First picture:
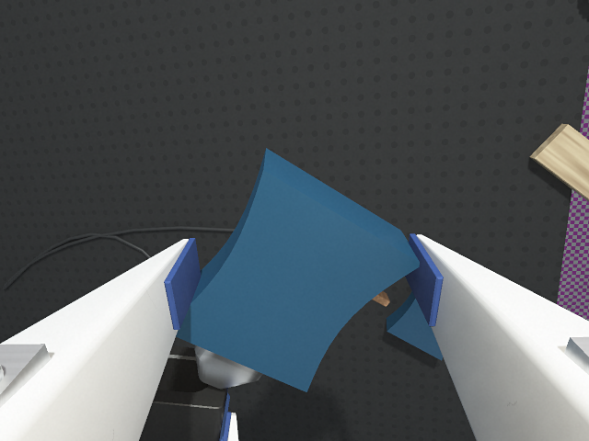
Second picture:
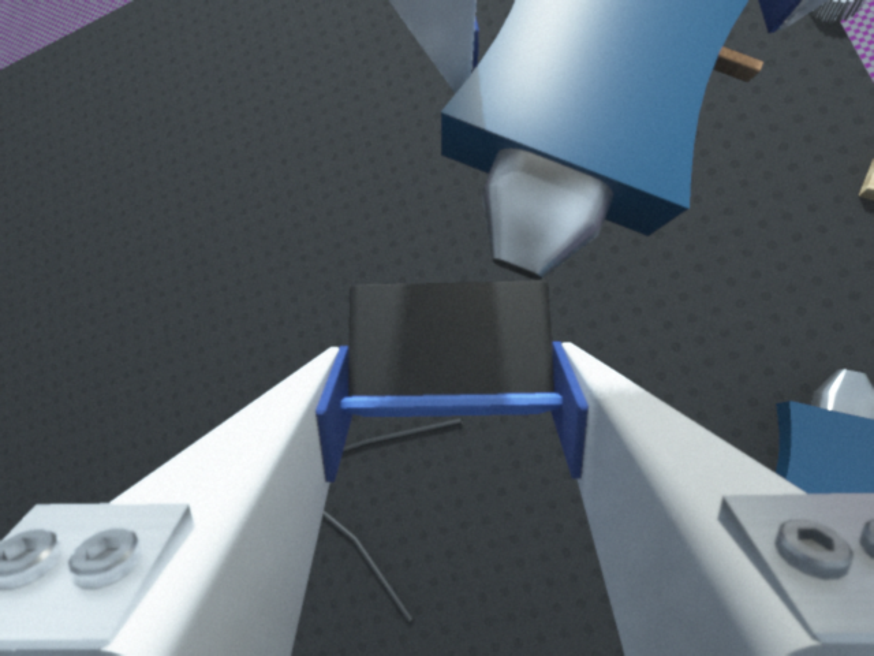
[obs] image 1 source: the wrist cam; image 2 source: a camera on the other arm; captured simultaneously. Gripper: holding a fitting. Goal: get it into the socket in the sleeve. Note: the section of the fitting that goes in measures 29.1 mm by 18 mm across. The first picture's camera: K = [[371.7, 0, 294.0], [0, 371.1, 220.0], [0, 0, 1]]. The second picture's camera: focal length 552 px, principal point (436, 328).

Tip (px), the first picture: (212, 377)
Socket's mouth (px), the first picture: (176, 372)
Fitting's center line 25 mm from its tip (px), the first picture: (243, 336)
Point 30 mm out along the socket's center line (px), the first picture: (180, 311)
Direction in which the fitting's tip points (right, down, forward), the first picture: [-0.54, 0.77, 0.34]
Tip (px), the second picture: (516, 269)
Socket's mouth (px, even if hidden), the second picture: (448, 300)
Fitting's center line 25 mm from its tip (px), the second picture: (554, 174)
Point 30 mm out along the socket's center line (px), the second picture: (446, 187)
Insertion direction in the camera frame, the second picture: [0.02, 0.98, -0.19]
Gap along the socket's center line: 5.5 mm
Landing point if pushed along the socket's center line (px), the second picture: (517, 291)
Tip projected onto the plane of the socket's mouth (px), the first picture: (211, 388)

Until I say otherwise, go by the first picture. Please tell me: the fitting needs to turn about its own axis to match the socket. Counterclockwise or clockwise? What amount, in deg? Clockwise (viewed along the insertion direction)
2° clockwise

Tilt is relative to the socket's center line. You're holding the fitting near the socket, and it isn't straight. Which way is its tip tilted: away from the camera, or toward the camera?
away

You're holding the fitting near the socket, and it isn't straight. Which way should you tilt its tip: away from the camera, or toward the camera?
toward

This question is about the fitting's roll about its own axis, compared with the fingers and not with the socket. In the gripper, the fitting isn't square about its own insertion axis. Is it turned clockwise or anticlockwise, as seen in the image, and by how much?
anticlockwise, 3°

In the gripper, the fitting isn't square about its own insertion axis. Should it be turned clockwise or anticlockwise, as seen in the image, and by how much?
clockwise, 3°

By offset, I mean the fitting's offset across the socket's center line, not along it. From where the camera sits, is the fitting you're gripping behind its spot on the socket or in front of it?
In front

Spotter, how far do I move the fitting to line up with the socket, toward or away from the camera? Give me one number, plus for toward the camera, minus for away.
-9.3 mm
